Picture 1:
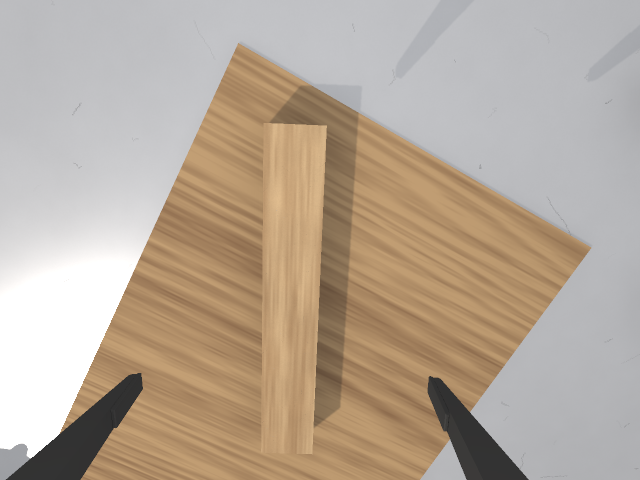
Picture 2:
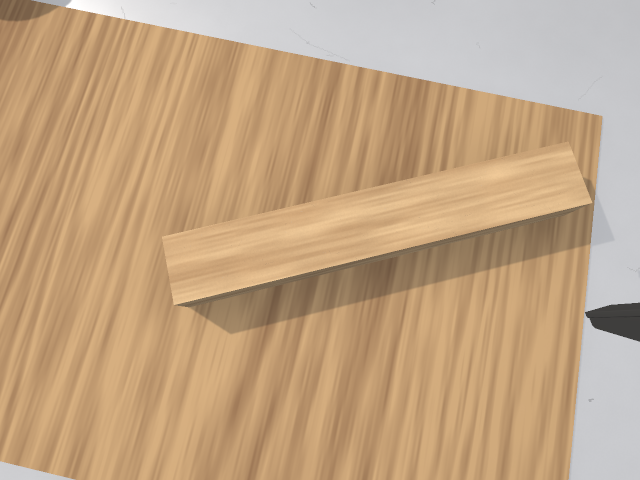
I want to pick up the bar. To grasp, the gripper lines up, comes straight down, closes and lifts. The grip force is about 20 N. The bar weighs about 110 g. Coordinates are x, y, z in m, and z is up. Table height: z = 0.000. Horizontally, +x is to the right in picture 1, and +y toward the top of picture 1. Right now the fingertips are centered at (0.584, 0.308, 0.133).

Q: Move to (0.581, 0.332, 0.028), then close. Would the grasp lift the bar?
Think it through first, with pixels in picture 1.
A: Open fingertips: (206, 239) and (380, 242)
Their height above the table: 0.028 m
Way in: clear.
Between the pads: nothing. They close 0.003 m short of it.
Answer: No.
